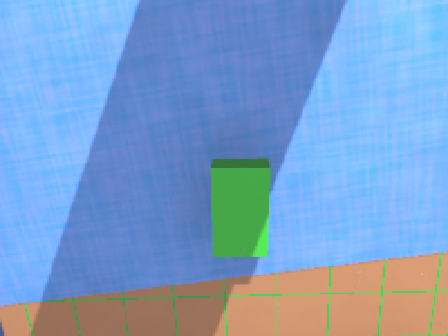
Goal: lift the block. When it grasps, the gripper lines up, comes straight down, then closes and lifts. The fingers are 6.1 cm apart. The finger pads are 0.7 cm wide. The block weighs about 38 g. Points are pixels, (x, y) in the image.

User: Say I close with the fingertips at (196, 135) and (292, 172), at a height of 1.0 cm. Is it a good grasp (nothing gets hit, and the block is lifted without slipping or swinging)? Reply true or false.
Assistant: false
